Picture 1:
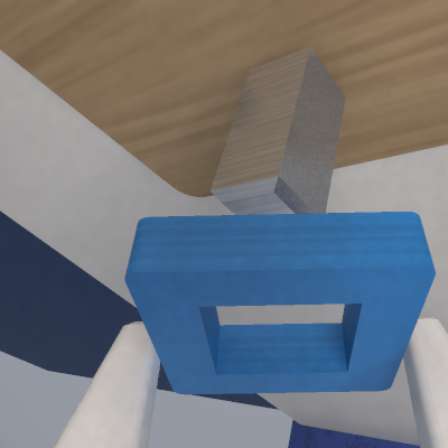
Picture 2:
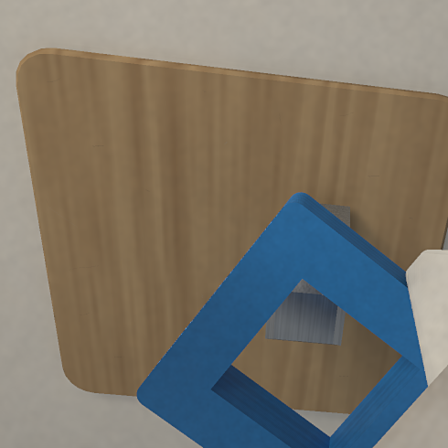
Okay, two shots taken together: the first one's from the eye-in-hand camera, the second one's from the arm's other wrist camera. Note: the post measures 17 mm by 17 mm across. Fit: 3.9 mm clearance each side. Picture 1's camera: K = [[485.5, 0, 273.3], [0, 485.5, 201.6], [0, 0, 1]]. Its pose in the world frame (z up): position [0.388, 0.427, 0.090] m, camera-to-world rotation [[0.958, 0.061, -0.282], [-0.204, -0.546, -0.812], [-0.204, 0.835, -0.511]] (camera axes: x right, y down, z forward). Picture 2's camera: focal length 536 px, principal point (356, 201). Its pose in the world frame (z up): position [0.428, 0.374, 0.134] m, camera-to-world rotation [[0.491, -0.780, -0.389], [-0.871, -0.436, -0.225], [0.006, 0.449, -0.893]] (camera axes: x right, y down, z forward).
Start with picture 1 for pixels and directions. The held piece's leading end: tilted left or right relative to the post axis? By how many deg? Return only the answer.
11° left

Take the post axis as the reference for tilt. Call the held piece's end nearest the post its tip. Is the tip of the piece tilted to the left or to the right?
The tip is tilted to the left.

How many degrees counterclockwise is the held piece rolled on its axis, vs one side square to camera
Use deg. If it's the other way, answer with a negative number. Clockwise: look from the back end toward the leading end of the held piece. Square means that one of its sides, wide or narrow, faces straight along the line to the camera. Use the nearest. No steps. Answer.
0

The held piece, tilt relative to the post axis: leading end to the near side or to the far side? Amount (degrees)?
13° to the far side

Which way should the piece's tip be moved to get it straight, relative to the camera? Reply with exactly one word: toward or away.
toward

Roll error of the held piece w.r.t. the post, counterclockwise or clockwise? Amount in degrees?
32° clockwise
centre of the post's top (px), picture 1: (265, 215)
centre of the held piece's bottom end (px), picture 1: (280, 290)
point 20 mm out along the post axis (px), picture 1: (241, 309)
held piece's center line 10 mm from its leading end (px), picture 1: (281, 341)
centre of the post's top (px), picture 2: (305, 317)
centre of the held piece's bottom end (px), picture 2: (319, 351)
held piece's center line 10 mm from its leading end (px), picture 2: (315, 378)
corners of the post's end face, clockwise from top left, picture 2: (276, 290), (338, 296), (332, 344), (273, 338)
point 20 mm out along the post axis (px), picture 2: (296, 389)
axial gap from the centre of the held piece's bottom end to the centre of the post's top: 15.2 mm
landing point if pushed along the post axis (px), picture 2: (323, 300)
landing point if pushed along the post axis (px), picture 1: (295, 220)

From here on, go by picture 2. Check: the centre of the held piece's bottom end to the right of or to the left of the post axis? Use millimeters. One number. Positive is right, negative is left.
+3.4
